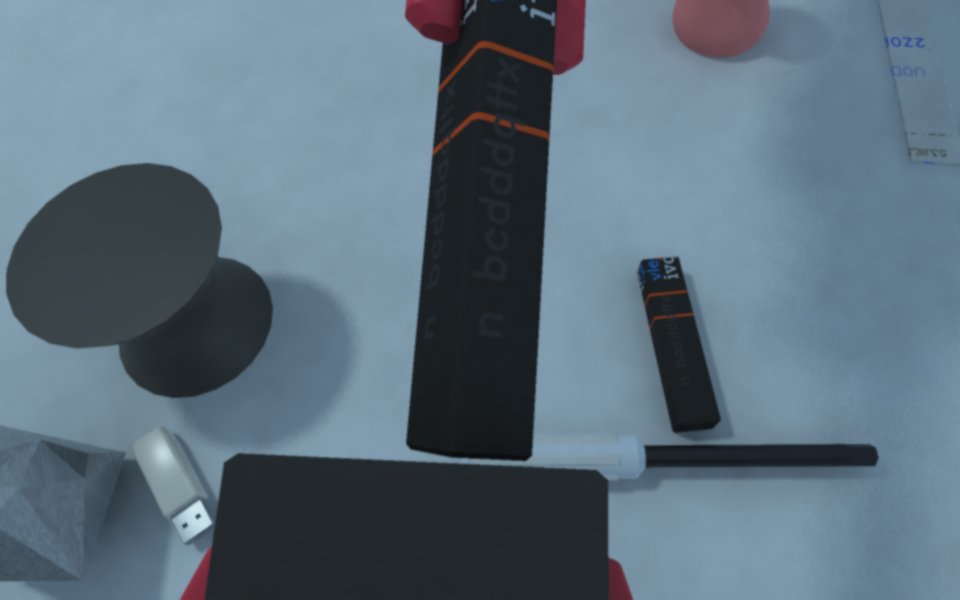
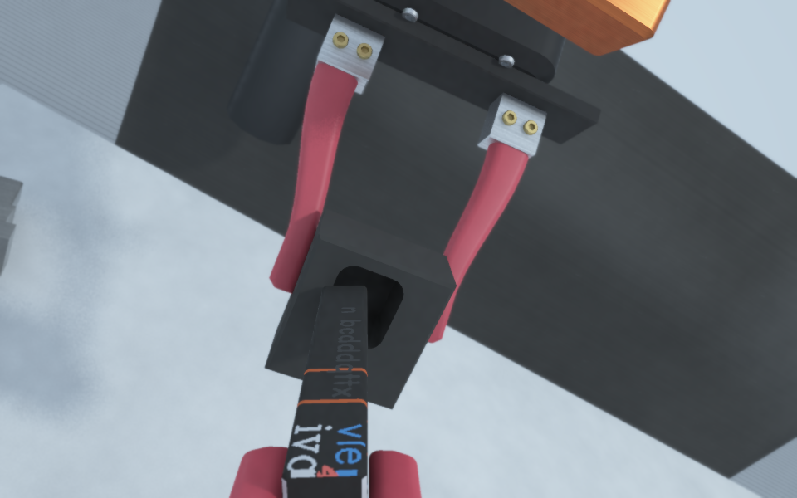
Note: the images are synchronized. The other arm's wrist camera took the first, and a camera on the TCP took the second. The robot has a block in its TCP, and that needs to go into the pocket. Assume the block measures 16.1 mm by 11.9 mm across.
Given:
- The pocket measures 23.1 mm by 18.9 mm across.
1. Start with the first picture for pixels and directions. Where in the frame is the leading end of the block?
(465, 455)

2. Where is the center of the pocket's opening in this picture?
(437, 463)

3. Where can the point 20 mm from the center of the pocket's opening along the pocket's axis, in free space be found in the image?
(446, 311)

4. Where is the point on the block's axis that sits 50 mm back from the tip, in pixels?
(491, 105)

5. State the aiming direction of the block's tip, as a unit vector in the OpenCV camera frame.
[-0.07, 0.98, -0.19]

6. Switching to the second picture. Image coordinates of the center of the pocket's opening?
(360, 308)

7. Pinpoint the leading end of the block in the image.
(345, 312)

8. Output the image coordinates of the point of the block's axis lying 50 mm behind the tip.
(334, 427)

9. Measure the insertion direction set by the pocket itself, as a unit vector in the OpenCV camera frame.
[-0.05, -0.37, 0.93]

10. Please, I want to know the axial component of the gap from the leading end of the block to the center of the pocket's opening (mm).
1.2 mm

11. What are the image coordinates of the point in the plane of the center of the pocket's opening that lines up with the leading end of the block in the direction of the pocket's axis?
(345, 310)

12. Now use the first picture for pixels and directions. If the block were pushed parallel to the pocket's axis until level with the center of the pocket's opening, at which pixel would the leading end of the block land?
(465, 464)

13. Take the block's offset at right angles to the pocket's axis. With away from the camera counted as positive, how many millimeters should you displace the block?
-2.1 mm

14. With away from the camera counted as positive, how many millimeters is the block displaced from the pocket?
2.1 mm

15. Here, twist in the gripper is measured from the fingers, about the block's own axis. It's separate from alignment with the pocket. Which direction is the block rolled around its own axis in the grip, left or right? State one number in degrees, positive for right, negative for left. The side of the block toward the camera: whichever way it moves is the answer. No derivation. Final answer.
+4

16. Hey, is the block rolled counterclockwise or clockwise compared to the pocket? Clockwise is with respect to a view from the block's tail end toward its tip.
counterclockwise

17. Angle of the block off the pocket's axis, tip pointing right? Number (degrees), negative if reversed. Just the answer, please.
-1

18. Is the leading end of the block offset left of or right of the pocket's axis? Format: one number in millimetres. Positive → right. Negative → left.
+3.6

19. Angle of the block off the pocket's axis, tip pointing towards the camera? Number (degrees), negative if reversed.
-4

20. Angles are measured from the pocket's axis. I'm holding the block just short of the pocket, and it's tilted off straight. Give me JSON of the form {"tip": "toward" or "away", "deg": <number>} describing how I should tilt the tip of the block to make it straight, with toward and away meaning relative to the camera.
{"tip": "toward", "deg": 4}

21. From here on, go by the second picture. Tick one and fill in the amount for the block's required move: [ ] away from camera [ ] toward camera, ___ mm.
Toward camera, 0.7 mm
